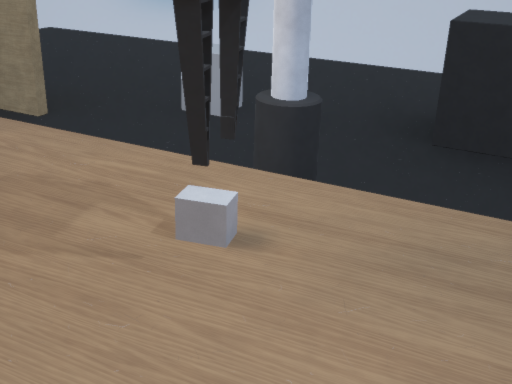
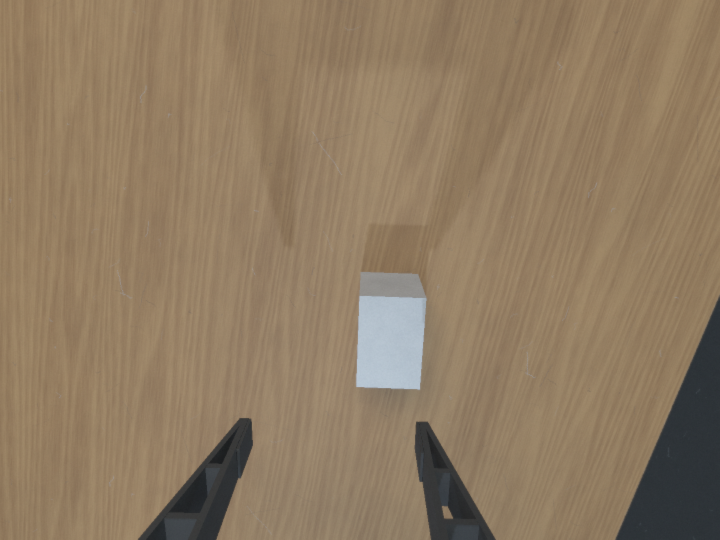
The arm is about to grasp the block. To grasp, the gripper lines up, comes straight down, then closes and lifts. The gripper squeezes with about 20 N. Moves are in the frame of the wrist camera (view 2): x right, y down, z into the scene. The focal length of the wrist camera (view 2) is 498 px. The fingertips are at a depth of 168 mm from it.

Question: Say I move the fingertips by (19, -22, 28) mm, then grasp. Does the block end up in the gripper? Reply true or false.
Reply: false
